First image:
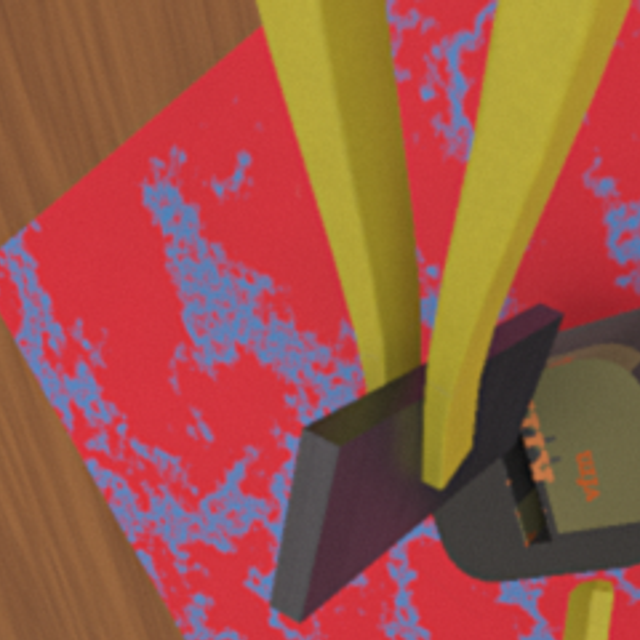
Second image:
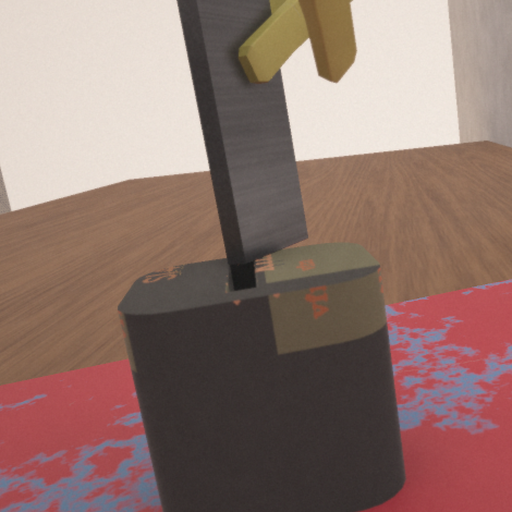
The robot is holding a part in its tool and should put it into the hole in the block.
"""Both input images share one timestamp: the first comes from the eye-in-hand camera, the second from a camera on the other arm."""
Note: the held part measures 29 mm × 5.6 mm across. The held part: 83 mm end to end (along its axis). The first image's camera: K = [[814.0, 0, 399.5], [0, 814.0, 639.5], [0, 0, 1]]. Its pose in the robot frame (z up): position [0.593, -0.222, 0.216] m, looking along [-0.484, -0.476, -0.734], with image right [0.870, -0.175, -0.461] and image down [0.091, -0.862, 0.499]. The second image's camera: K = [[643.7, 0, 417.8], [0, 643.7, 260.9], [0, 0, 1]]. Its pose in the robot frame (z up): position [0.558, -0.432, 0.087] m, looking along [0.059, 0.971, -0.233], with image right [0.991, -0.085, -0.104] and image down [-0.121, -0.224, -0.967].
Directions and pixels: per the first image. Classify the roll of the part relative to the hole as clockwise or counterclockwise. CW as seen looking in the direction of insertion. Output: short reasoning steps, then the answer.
Across its tip, its midline runs from (515, 371) to (539, 382)
Matched to the hole, that would run from (515, 380) to (539, 373)
So it's rolled about 37° clockwise
So: clockwise
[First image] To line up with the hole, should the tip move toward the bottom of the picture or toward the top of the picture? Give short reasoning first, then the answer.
Tip at (527, 377), hole at (522, 483)
Gap along the axis ≈ 0.2 mm
Pushed straight in, it lands at (527, 376)
Its miss has a component of 106.7 px toward the top of the picture
Scale that way ≈ 4.53 px/mm
Offset = 106.7 / 4.53 = 23.6 mm
So: down
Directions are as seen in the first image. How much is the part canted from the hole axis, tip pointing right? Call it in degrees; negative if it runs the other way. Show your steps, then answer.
Tip at (527, 377)
50 mm back along its center line: (414, 455)
If it were straight, that would be at (420, 458)
The difference has a component of 5.5 px left
At about 5.64 px/mm, that's 5.5 / 5.64 = 1.0 mm
Its rear end leans asin(1.0 / 50) = 1° that way, so its tip points right
So: 1
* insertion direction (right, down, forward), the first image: [0.46, -0.50, 0.73]
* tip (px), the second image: (271, 250)
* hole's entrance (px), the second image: (241, 274)
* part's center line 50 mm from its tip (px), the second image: (236, 57)
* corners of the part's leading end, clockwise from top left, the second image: (228, 264), (292, 239), (308, 238), (246, 264)
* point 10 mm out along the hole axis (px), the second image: (234, 232)
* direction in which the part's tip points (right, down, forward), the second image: [0.12, 0.97, 0.22]
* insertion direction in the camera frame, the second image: [0.10, 0.97, 0.23]
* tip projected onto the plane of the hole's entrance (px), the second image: (271, 251)
